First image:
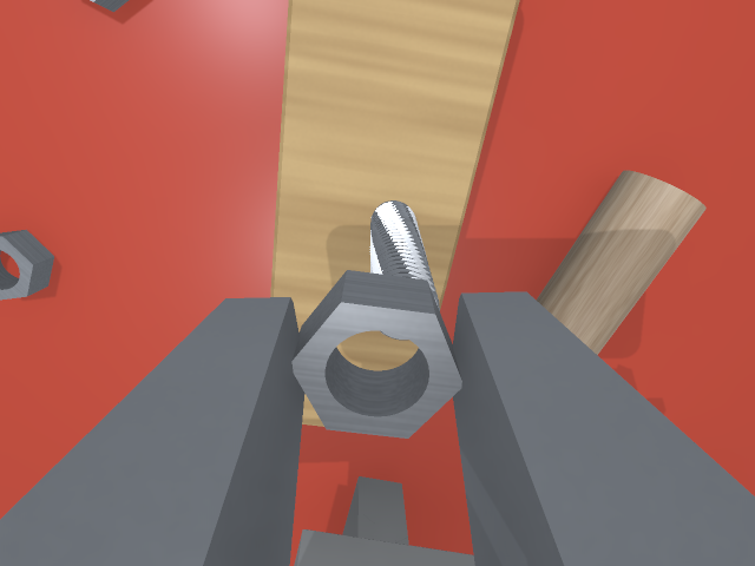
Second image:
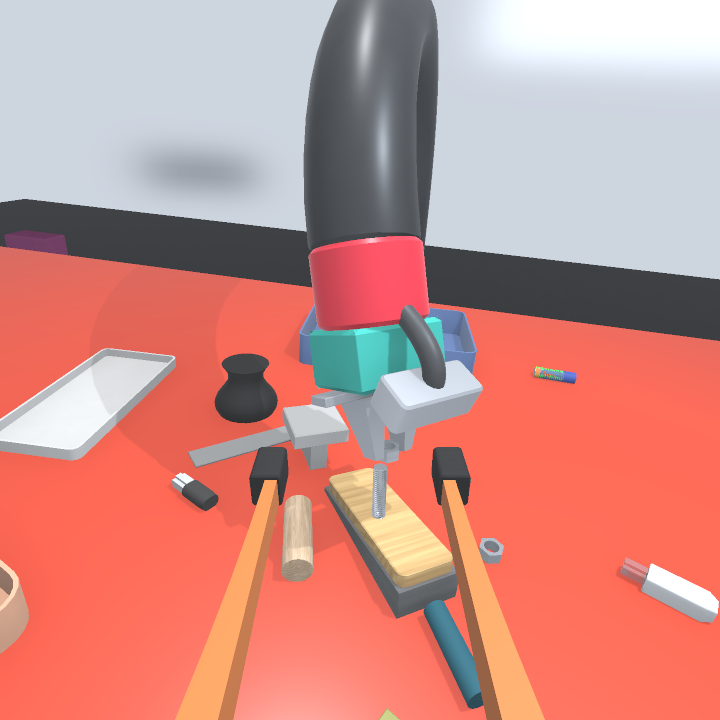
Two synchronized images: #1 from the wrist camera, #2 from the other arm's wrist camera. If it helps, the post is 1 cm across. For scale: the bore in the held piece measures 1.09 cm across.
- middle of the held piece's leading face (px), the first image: (377, 333)
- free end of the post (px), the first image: (405, 312)
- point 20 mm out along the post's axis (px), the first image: (419, 414)
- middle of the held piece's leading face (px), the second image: (386, 456)
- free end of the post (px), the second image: (380, 466)
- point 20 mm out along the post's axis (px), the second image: (381, 441)
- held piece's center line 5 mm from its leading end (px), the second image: (387, 450)
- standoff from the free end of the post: 7.5 mm
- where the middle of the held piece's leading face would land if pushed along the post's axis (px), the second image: (386, 466)
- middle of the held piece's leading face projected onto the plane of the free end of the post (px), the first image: (377, 303)

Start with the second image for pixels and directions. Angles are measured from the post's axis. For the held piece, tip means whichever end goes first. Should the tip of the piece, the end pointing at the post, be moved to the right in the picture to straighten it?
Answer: Yes

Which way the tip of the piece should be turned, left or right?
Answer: It should be turned to the right.

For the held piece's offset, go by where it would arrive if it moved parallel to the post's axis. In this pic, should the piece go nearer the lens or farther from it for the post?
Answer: Nearer

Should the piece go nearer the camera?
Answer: Yes
